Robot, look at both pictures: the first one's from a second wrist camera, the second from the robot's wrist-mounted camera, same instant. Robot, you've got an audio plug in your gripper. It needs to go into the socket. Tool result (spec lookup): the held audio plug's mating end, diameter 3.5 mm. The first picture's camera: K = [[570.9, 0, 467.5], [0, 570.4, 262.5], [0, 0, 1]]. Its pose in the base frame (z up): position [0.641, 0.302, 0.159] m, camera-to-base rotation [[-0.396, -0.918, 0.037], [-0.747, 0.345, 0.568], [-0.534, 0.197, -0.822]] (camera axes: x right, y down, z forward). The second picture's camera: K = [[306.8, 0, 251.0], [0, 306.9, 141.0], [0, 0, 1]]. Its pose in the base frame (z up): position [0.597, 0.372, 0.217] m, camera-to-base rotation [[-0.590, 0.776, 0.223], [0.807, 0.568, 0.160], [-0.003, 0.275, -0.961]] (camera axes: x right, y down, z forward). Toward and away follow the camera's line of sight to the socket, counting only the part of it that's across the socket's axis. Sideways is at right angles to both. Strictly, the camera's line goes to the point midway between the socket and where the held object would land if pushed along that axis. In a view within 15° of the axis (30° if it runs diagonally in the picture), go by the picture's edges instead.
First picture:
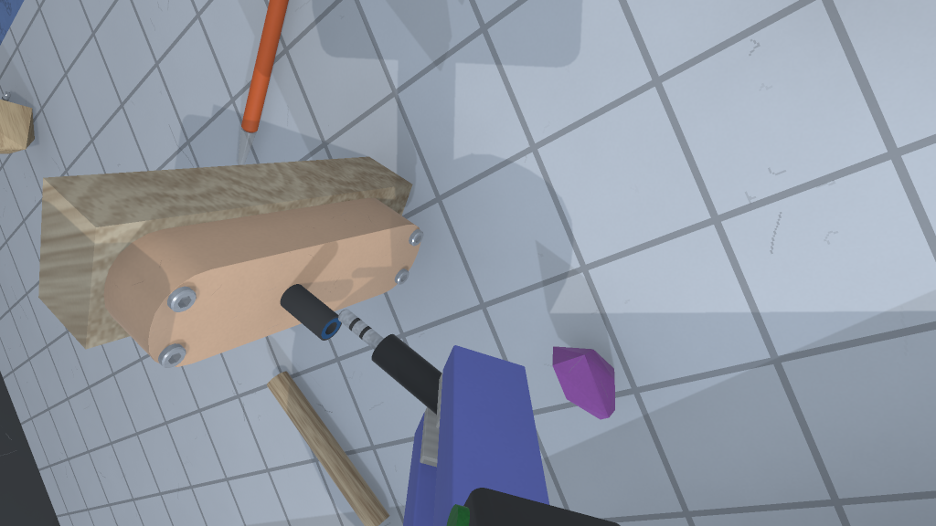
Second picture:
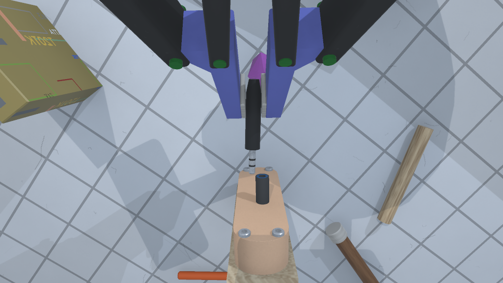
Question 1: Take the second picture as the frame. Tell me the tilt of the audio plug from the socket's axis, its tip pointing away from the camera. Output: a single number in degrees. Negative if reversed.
-2.0
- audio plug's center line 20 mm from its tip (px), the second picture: (252, 137)
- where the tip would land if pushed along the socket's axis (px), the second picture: (251, 176)
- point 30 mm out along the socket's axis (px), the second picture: (261, 121)
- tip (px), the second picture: (251, 173)
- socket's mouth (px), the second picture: (262, 176)
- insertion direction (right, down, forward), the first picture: [-0.77, -0.52, 0.37]
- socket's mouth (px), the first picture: (331, 328)
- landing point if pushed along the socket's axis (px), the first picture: (338, 310)
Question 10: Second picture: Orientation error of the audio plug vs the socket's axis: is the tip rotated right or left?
left
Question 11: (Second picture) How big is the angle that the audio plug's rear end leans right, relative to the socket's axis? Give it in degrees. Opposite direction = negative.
+2.5
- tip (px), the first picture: (342, 313)
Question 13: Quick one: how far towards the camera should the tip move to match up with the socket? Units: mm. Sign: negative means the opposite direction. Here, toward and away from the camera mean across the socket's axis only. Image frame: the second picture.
0
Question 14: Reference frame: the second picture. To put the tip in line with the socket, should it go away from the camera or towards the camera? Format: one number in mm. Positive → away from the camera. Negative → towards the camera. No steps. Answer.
0
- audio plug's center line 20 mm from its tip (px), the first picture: (402, 363)
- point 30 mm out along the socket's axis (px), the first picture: (420, 401)
